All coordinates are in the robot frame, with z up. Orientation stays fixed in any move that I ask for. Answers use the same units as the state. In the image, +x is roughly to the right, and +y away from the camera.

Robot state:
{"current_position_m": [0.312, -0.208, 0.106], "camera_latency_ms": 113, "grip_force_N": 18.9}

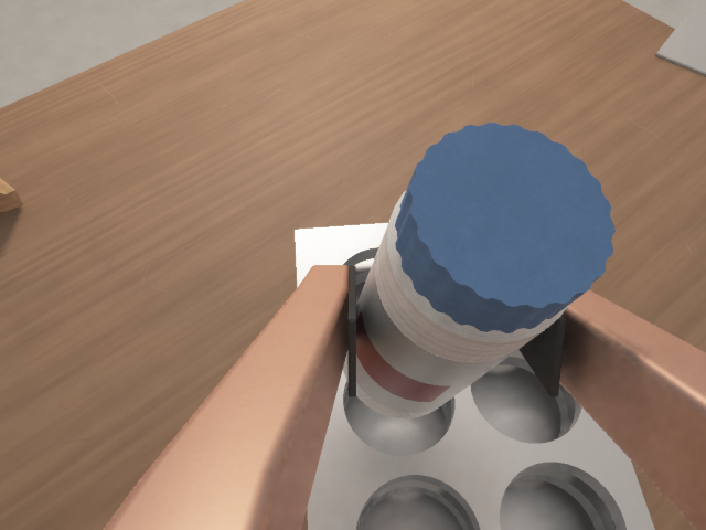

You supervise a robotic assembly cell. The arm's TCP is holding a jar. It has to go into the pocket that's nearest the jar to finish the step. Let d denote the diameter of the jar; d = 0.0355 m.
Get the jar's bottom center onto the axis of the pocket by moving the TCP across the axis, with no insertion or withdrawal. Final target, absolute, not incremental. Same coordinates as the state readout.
[0.314, -0.207, 0.106]
